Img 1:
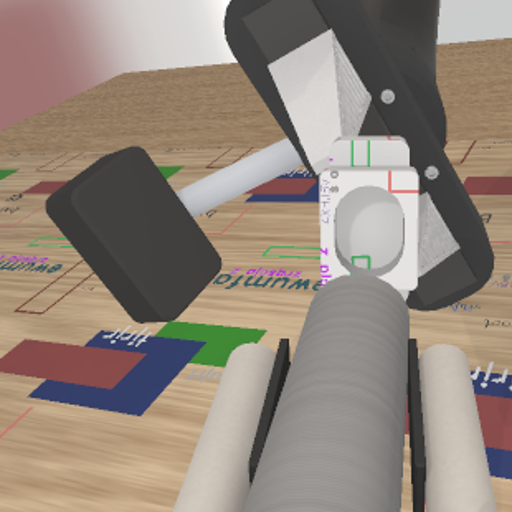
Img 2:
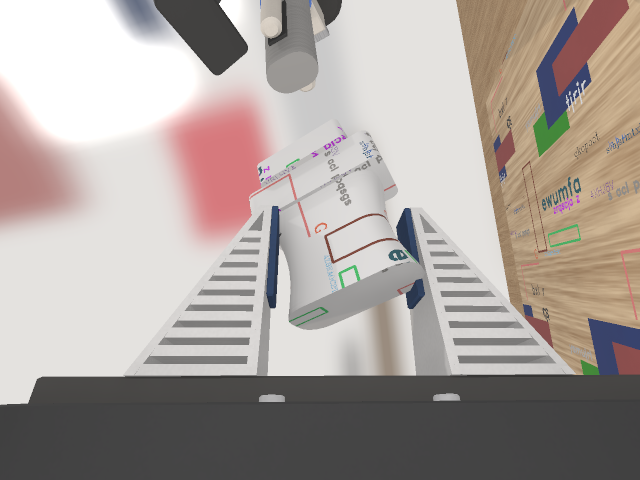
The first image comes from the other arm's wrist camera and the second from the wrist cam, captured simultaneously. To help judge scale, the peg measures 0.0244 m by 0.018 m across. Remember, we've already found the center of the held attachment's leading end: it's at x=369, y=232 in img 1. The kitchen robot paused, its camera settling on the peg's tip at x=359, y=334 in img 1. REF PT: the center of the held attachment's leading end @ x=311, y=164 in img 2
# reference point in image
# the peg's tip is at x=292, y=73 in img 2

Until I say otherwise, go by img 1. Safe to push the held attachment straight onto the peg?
No. Tilt the held attachment's rear end 2.1° right and 11.6° to the near side, pivoting on its leading end. Move the held attachment 2.1 mm right and 6.4 mm to the near side. Then guide it straight on.
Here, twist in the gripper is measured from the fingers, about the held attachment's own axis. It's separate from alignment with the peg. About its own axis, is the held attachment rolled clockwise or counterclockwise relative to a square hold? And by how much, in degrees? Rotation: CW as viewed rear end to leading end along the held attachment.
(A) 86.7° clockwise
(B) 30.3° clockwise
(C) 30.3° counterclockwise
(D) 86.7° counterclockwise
C
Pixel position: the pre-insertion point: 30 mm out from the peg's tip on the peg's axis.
x=372, y=259
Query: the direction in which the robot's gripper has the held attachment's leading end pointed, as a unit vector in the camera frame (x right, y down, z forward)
[0.01, 0.18, -0.98]
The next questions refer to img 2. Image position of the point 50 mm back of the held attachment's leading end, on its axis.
x=350, y=282
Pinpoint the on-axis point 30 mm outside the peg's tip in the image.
x=296, y=122
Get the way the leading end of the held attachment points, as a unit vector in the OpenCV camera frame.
[-0.23, -0.78, 0.58]
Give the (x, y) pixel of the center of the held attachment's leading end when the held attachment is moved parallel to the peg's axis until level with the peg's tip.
x=300, y=62
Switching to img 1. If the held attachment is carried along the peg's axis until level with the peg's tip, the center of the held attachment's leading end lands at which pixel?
x=342, y=361
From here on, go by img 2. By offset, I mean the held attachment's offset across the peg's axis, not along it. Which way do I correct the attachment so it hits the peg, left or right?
left
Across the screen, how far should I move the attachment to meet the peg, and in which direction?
4.1 mm to the left
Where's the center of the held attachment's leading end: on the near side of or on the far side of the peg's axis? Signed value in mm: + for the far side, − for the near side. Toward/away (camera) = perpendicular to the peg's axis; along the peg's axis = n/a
-5.4
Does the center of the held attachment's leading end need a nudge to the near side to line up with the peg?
no
